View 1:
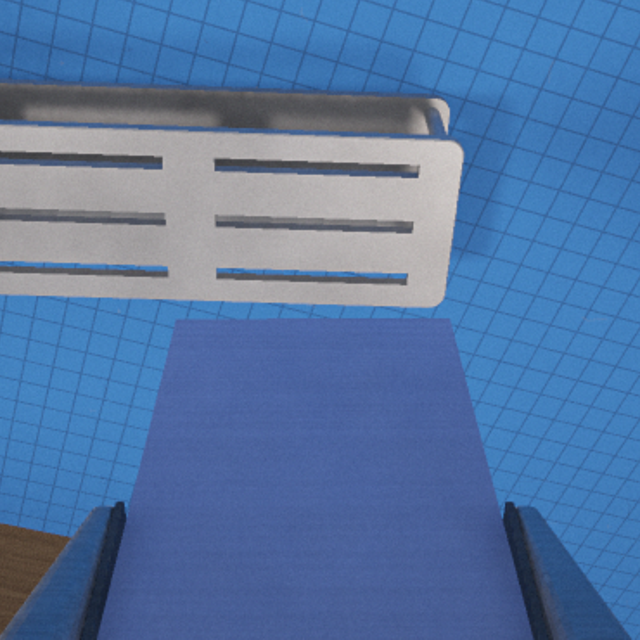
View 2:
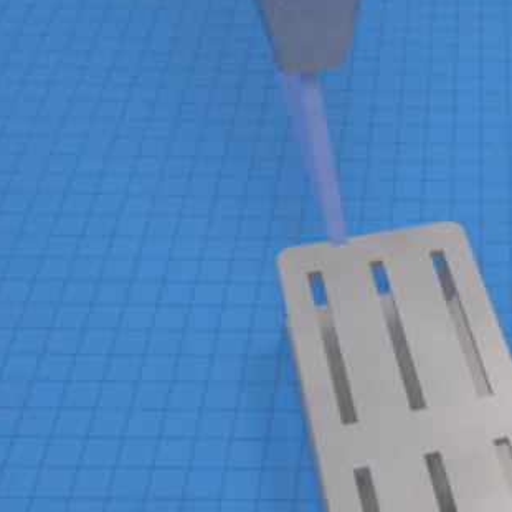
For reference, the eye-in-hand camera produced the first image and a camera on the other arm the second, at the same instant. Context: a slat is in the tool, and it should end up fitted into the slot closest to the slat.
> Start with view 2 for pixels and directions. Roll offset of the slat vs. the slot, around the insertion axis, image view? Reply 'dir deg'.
ccw 2.2
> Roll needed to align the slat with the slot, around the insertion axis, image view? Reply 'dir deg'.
cw 2.2
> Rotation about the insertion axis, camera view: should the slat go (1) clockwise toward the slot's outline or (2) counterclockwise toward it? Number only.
1
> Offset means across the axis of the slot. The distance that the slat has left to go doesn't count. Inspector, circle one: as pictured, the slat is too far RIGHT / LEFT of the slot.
Right
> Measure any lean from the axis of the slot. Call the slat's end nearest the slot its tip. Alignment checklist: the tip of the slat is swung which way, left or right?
right
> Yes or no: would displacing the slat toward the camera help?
No
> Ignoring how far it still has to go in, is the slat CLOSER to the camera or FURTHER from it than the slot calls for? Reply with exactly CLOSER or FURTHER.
CLOSER
